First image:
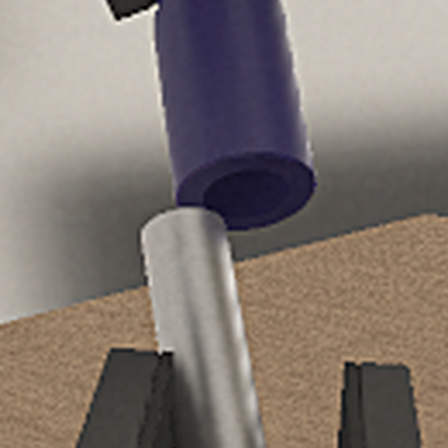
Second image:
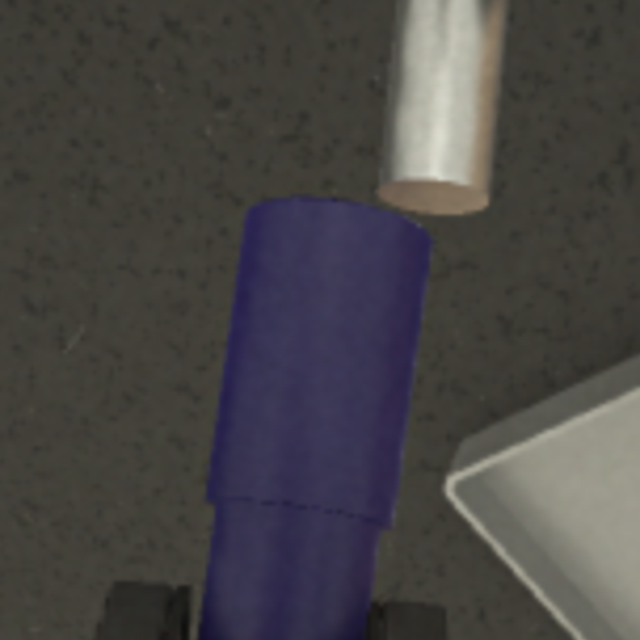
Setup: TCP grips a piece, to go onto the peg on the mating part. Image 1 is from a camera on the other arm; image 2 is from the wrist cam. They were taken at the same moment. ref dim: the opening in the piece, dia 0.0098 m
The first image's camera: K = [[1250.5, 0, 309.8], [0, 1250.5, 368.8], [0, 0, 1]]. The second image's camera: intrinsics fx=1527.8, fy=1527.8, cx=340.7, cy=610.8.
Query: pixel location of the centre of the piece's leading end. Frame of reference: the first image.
[246, 195]

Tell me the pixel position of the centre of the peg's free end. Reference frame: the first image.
[183, 231]

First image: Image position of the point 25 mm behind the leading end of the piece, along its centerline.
[218, 18]

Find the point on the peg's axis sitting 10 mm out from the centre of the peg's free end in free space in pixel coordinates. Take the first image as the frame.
[170, 157]

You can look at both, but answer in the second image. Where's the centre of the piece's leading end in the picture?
[339, 227]

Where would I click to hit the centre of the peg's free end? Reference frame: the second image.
[433, 197]

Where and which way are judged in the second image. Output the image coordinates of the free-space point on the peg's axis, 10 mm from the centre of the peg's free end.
[421, 316]

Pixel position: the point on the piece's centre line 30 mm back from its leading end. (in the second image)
[289, 582]

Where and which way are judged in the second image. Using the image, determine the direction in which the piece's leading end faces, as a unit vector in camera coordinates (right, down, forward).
[0.14, -0.99, 0.04]

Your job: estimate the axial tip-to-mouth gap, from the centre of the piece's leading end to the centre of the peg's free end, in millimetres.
3 mm

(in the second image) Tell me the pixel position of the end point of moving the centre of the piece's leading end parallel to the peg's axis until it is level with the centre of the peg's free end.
[343, 192]

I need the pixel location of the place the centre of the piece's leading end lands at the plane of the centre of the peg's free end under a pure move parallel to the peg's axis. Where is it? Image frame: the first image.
[251, 217]

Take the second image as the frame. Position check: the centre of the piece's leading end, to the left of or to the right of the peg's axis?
Left

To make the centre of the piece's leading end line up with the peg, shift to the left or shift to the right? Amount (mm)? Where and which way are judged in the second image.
Right, 8 mm

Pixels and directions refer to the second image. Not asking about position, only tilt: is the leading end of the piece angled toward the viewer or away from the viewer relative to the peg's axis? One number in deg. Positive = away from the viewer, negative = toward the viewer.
1

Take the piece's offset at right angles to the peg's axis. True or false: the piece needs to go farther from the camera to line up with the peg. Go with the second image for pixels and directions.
False

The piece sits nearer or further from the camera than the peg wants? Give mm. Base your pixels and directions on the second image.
Further, 1 mm.

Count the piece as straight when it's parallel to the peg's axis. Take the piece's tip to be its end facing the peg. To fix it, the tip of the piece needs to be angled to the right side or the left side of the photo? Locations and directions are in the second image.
It needs to be angled to the left side.

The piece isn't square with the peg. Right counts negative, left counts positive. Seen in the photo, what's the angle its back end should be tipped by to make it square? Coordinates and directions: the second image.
-2°

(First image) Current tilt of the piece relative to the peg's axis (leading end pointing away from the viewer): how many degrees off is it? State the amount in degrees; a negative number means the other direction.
1
